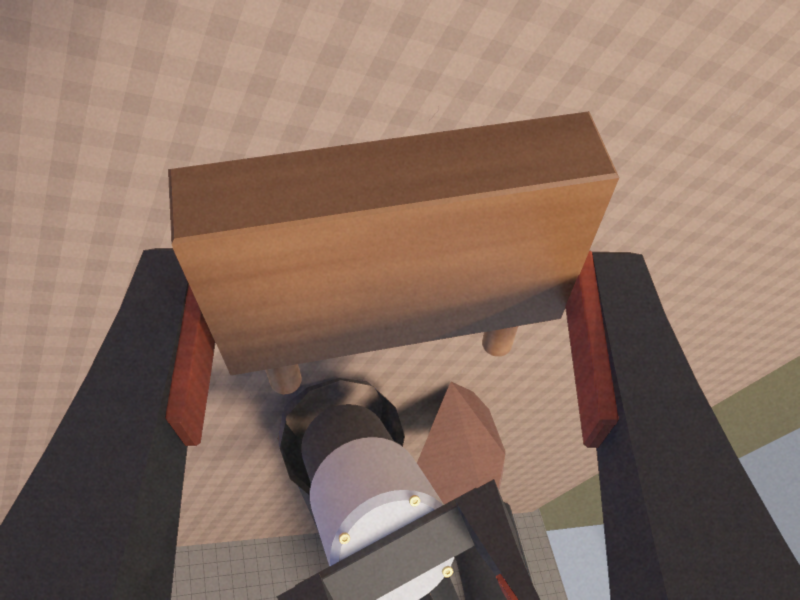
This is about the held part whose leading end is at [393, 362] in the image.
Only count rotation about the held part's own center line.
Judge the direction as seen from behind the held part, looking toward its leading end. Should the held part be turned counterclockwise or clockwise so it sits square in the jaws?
clockwise
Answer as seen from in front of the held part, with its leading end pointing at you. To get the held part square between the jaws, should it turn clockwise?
no
